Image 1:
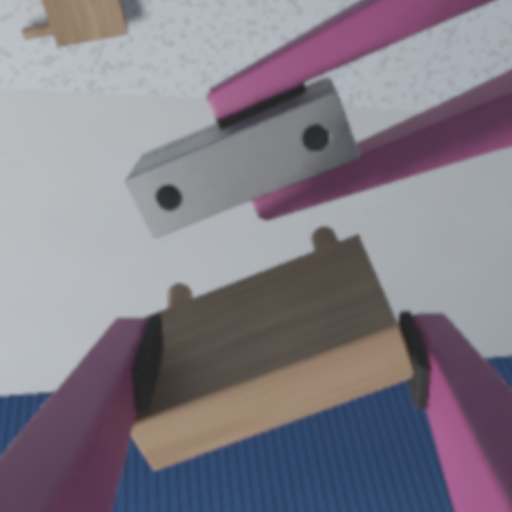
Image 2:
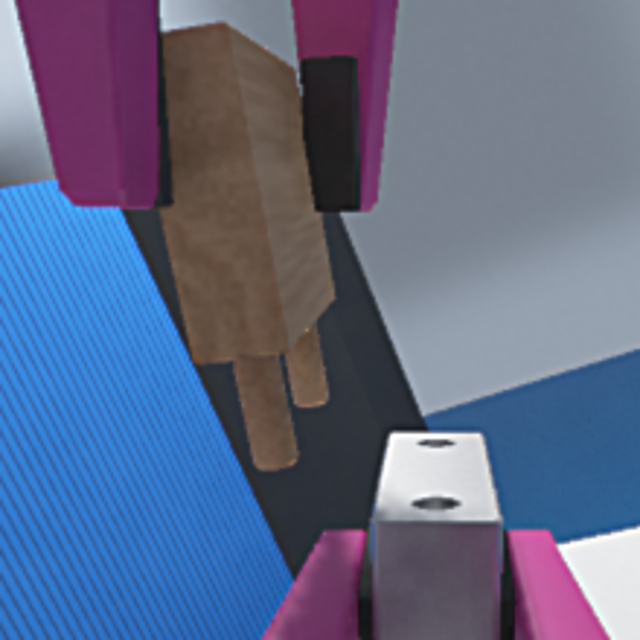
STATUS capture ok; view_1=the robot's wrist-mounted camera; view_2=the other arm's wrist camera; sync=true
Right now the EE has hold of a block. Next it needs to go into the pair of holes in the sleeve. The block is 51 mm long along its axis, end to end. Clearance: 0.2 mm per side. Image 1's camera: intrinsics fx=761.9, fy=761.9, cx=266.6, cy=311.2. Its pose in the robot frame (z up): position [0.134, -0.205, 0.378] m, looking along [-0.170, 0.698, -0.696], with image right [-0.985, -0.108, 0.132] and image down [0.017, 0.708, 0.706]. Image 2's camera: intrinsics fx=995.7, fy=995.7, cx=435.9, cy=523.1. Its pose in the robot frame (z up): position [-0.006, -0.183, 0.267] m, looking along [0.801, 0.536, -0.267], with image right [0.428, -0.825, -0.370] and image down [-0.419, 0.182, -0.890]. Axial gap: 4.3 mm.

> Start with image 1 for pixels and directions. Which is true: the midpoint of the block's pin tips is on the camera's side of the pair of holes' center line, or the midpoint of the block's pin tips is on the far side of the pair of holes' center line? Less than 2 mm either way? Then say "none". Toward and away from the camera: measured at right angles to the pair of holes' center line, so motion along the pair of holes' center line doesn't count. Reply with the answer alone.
Far side

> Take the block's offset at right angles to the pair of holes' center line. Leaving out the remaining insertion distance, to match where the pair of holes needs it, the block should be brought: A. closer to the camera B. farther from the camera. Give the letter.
A

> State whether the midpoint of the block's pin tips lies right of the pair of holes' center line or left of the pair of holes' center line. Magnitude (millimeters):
Right, 4 mm

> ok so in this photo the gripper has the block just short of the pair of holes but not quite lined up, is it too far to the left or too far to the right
too far to the right

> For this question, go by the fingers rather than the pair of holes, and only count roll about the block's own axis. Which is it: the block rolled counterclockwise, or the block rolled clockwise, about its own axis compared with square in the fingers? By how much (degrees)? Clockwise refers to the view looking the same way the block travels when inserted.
Counterclockwise, 20°

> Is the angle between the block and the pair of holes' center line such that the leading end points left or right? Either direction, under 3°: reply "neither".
Left

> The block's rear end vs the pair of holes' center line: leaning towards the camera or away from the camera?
Away
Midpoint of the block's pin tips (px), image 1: [250, 264]
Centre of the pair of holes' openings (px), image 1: [241, 168]
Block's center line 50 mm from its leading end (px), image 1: [271, 400]
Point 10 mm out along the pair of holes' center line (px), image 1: [239, 180]
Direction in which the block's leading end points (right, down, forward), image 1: [-0.09, -0.52, 0.85]
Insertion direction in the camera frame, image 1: [0.01, -0.43, 0.90]
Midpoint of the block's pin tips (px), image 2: [296, 430]
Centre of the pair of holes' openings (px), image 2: [436, 469]
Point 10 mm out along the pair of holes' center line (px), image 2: [436, 399]
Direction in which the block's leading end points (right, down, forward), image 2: [0.14, 0.93, 0.33]
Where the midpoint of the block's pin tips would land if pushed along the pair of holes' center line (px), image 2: [298, 459]
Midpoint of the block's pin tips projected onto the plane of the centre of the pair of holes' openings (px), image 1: [251, 257]
